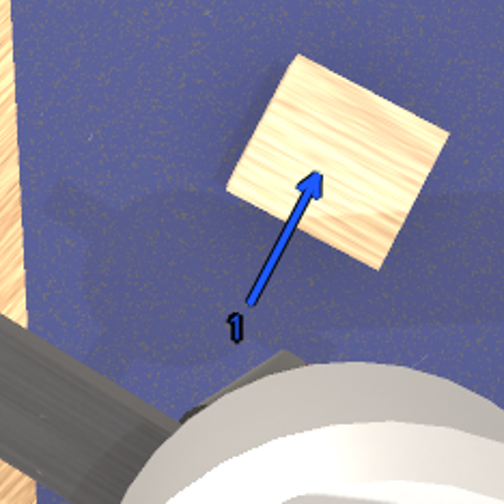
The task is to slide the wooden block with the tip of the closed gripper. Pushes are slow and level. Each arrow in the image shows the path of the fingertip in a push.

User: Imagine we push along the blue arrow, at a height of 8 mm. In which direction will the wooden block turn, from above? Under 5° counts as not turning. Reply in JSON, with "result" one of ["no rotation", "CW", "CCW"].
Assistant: {"result": "no rotation"}
